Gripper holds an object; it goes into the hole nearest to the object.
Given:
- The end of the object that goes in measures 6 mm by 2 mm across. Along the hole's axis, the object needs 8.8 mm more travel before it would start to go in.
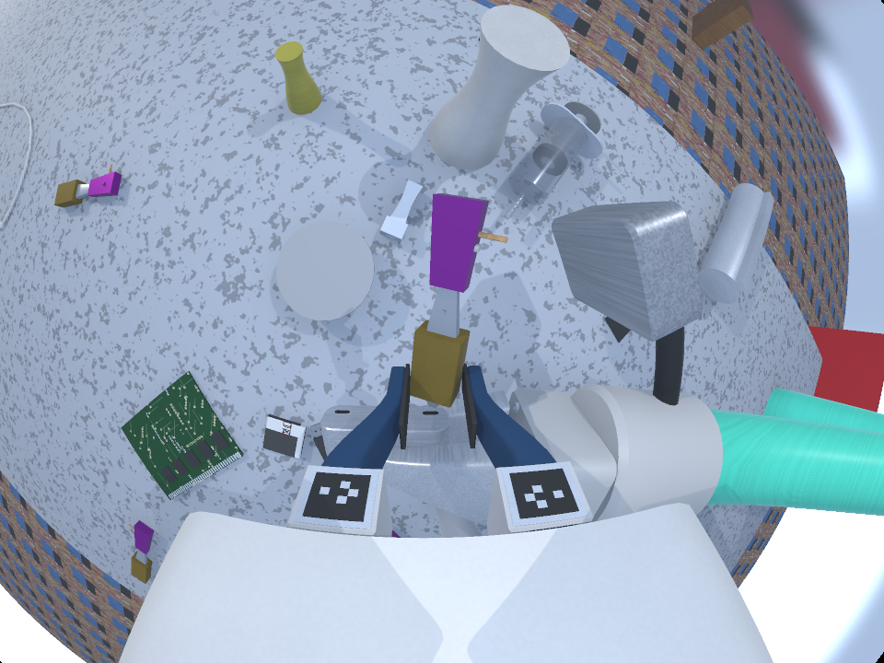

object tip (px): (432, 406)
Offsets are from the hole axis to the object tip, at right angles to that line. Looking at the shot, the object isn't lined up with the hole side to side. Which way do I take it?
Left
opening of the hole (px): (430, 412)
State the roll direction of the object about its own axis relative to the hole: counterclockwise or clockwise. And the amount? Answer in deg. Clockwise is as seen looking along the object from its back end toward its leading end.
Unclear from this view: somewhere between 28.0 degrees clockwise and 2.0 degrees counterclockwise. I'd look again from closer, or from another side.
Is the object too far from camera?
No
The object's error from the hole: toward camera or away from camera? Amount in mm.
Toward camera, 9.5 mm.
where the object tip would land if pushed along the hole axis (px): (432, 425)
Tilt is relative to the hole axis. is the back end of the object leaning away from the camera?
no
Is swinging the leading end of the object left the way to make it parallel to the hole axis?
no
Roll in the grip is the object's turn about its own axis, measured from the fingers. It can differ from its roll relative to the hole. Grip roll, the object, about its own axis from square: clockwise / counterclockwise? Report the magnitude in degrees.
Unclear from this view: probably between 43.0 degrees clockwise and 13.0 degrees clockwise. A closer look or another angle would help.
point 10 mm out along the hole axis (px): (430, 391)
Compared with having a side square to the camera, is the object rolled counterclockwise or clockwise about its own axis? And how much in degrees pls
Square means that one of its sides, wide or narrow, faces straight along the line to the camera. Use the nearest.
Unclear from this view: probably between 32.0 degrees clockwise and 2.0 degrees clockwise. I'd look again from closer, or from another side.
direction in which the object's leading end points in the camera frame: [-0.12, 0.89, 0.43]
